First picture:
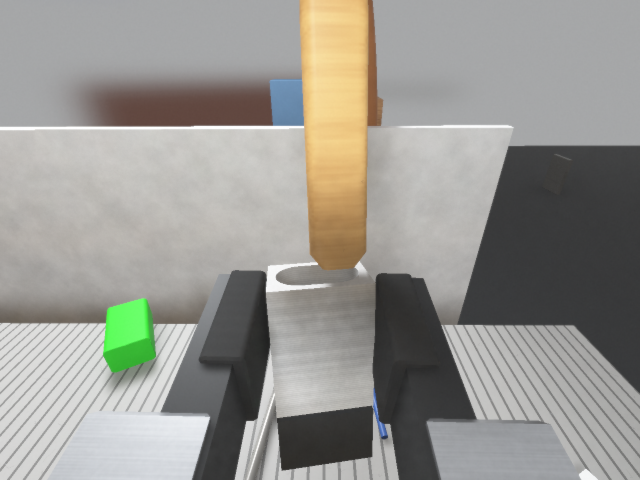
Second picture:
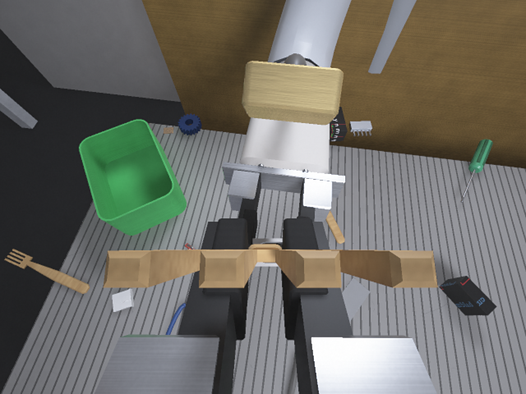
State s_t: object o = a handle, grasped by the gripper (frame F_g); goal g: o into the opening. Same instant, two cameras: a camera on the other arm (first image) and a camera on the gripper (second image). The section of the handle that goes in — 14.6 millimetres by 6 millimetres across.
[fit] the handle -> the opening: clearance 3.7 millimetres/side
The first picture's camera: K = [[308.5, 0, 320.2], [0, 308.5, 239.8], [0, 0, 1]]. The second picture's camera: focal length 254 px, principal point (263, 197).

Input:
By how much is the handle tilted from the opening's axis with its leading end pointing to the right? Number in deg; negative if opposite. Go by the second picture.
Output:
0

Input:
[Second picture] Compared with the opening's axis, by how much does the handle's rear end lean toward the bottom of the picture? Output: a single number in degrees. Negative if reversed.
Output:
0

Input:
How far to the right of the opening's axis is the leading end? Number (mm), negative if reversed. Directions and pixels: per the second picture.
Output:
-5.4

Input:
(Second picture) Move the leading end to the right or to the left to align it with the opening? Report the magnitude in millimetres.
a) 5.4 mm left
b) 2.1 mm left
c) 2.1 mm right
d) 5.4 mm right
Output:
d

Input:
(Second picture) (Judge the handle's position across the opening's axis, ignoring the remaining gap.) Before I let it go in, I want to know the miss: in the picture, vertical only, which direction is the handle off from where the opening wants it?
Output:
Up

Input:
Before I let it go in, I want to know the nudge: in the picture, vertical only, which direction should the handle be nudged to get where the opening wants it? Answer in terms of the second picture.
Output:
Down

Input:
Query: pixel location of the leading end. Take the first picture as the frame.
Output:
(338, 266)

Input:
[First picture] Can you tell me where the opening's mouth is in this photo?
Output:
(317, 273)

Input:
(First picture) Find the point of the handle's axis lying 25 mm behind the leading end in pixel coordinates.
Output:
(336, 167)

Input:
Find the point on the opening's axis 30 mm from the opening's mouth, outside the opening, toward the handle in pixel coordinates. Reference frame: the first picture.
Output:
(313, 154)

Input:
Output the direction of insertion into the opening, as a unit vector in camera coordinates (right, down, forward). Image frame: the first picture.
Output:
[0.03, 0.96, 0.27]

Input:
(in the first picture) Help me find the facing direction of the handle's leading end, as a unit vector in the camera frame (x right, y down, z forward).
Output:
[0.03, 0.96, 0.27]

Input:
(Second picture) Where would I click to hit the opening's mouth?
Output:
(273, 252)

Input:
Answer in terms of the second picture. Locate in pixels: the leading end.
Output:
(264, 250)

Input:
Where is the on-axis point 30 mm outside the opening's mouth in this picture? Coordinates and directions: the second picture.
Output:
(275, 253)

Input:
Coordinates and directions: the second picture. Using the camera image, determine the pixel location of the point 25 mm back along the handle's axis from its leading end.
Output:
(264, 250)

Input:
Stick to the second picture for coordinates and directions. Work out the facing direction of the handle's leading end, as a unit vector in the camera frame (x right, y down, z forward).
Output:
[0.00, 0.20, 0.98]

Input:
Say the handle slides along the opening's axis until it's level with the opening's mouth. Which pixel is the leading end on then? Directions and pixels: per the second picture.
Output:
(264, 250)

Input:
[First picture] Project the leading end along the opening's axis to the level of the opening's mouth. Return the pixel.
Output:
(338, 273)

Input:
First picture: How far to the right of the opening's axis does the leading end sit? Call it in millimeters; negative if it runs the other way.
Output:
5.5

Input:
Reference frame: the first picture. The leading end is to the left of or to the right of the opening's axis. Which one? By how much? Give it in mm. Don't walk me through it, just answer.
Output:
5.5 mm right
